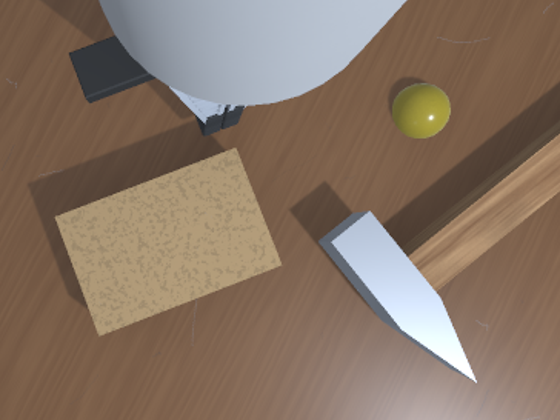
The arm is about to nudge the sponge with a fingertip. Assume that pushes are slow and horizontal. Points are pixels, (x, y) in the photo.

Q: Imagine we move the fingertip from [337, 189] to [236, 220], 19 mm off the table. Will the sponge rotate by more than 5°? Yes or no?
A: No
